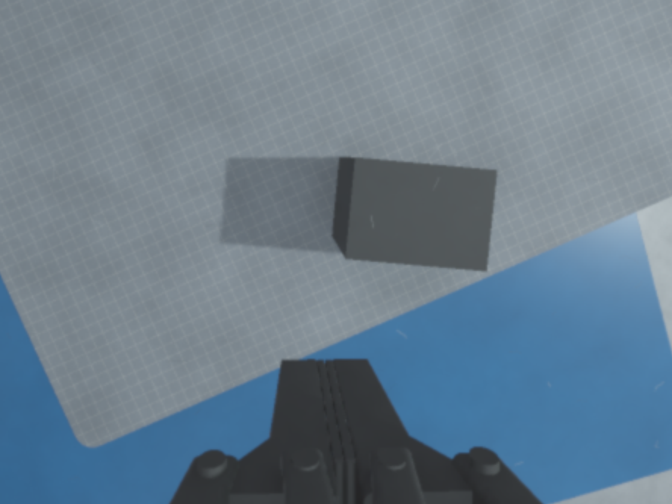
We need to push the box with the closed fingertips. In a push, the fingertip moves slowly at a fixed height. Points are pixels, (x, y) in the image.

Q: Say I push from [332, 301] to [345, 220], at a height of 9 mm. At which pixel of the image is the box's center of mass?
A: [403, 207]

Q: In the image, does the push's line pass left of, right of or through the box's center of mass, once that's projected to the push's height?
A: Left of it

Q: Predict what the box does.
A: It slides, and turns clockwise by about 20° (seen from above).
